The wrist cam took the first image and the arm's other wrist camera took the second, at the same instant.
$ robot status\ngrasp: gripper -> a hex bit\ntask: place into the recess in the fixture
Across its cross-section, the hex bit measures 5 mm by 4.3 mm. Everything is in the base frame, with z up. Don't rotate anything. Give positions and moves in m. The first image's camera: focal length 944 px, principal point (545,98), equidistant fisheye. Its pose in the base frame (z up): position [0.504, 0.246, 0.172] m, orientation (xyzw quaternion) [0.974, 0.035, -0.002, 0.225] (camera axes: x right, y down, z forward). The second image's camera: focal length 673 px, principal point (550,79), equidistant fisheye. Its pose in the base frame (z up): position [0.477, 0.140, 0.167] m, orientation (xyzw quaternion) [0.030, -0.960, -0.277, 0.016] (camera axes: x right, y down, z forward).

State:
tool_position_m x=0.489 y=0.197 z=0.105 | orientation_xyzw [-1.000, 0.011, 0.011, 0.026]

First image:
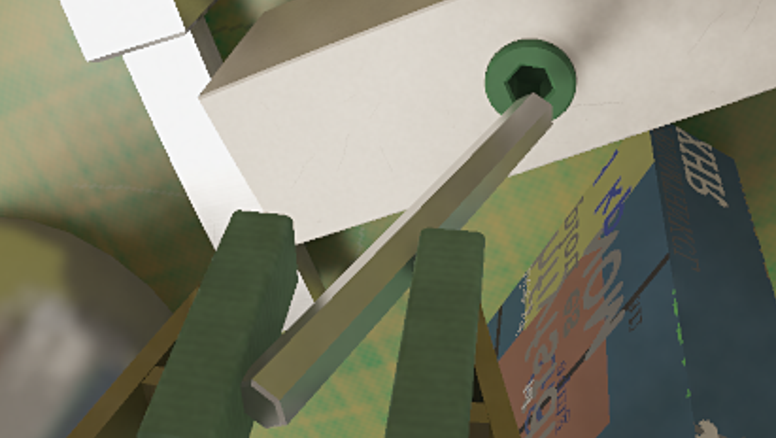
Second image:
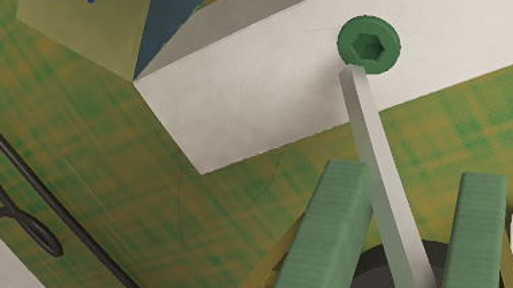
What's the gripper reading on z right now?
0.105

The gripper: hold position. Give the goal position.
x=0.489 y=0.197 z=0.105
